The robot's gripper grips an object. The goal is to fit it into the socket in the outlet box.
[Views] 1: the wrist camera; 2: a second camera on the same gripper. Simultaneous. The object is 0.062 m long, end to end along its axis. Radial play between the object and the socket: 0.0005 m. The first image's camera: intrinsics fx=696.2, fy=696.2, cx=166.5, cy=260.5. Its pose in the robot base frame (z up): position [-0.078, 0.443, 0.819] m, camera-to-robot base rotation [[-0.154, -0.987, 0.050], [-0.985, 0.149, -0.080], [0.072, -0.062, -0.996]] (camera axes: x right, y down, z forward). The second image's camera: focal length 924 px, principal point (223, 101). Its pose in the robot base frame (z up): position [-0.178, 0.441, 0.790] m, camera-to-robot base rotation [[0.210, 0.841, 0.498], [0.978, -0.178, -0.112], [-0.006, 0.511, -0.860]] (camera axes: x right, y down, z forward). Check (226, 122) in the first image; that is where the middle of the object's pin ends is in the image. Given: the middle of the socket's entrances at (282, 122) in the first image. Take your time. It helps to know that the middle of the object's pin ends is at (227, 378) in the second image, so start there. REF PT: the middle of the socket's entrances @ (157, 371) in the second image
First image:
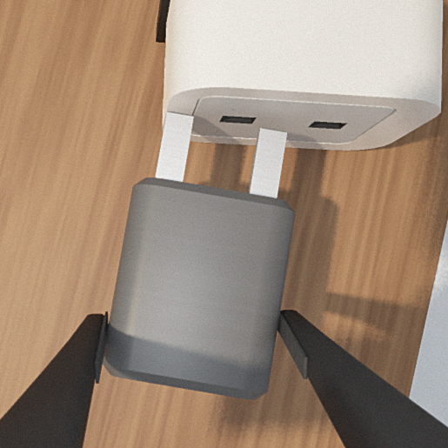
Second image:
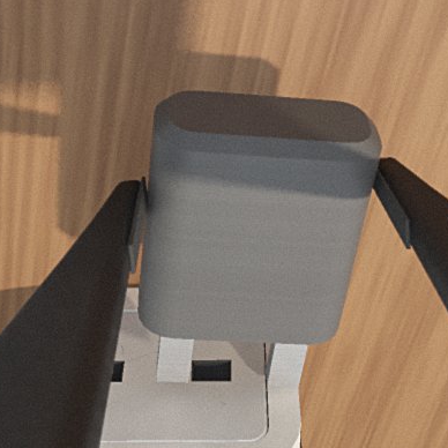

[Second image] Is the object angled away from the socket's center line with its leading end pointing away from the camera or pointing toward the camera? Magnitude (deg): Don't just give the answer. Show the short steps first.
If it were straight, the object would be seen about 43° from end-on
It's seen about 43° from end-on
Its tail end leans 43 - 43 = 0°
So: 0 degrees
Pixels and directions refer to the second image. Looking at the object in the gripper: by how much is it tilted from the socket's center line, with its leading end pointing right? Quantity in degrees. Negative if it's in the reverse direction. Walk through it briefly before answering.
Leading end at (227, 378)
50 mm back along its center line: (260, 174)
If it were straight, that would be at (223, 172)
The difference has a component of 36.7 px right
At about 5.82 px/mm, that's 36.7 / 5.82 = 6.3 mm
Its tail end leans asin(6.3 / 50) = 7° that way, so its leading end points left
So: -7
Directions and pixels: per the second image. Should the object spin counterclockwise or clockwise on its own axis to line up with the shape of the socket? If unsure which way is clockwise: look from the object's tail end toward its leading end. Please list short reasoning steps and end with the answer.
Across its leading end, its midline runs from (156, 375) to (297, 381)
Matched to the socket, that would run from (156, 372) to (297, 384)
So it's rolled about 3° counterclockwise
So: clockwise
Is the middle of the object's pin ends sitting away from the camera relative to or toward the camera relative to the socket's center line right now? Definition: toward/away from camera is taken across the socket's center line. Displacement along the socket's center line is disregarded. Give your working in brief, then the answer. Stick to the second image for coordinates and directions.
The second image: leading end at (227, 378), socket at (157, 371)
The first image: leading end at (226, 122), socket at (282, 122)
Let g be the gap along the axis, d the offset away from the second image's camera, and s the offset to the right in the second image
s ≈ 13.9 mm
In the second image it looks -2.7 mm out along the axis: 0.69 g + 0.73 d - 0.04 s = -2.7
In the first image it looks 0.0 mm out along the axis: 0.97 g + 0.26 d - 0.04 s = 0.0
Solving: g = 1.8 mm, d = -4.7 mm
So: toward
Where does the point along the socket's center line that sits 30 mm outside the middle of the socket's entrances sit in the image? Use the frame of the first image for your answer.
(278, 246)
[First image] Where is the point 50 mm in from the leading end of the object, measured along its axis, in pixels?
(191, 333)
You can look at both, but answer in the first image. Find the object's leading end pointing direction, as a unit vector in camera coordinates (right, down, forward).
[0.17, -0.98, 0.08]
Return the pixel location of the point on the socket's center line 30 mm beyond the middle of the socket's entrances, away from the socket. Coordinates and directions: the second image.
(149, 257)
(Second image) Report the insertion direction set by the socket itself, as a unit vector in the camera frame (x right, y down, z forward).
[0.01, 0.86, 0.51]
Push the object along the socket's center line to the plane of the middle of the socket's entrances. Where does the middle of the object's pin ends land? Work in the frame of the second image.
(227, 384)
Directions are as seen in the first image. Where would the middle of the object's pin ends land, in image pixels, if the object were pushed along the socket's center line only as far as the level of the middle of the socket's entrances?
(226, 114)
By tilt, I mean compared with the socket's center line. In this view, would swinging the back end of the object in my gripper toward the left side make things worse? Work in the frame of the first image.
Yes
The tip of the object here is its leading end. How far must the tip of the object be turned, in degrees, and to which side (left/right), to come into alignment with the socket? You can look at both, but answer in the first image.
7 degrees, left
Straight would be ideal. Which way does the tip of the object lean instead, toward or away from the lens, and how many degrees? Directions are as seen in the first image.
Away from the lens, 2°
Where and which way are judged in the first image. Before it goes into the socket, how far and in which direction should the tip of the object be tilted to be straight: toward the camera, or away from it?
2° toward the camera
